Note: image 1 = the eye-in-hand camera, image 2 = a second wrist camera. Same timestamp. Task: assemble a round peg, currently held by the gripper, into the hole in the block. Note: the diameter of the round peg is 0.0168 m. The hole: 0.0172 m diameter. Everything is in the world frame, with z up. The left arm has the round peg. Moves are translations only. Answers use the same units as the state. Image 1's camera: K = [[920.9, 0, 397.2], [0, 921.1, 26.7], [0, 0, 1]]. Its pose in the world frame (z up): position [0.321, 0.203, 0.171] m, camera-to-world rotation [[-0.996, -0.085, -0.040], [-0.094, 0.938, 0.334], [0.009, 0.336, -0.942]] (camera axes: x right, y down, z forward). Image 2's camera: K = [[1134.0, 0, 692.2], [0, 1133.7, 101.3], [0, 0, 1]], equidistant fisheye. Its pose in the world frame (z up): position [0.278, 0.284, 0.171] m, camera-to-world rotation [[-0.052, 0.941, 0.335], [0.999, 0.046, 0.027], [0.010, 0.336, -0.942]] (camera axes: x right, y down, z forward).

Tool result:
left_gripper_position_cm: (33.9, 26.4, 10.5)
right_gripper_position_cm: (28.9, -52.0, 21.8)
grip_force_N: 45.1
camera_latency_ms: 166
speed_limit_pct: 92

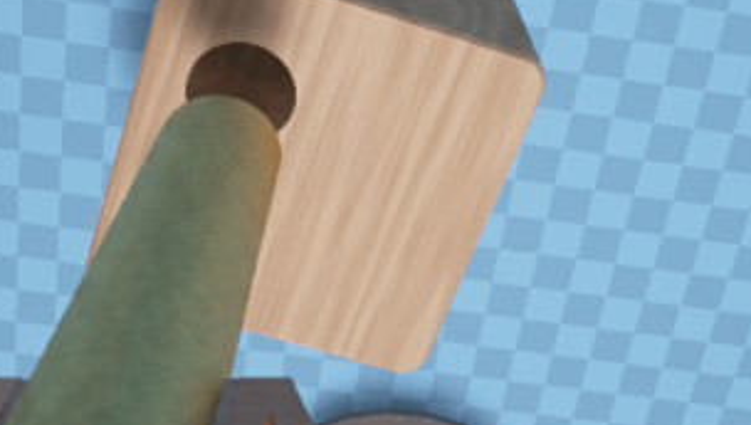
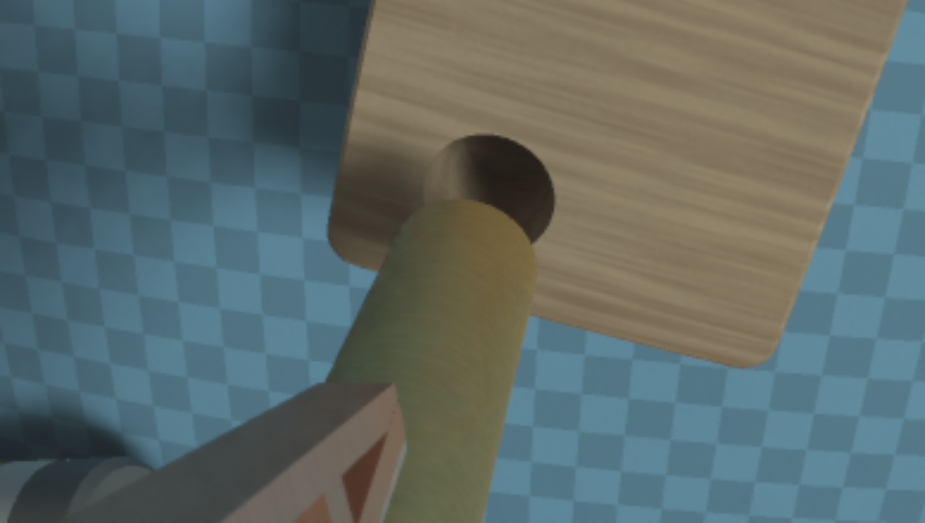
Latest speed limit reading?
92%
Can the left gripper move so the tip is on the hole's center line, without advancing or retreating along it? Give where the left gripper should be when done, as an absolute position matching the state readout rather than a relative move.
(33.9, 26.4, 10.5)
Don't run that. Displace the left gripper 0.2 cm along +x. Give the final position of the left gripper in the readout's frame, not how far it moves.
(34.1, 26.4, 10.5)
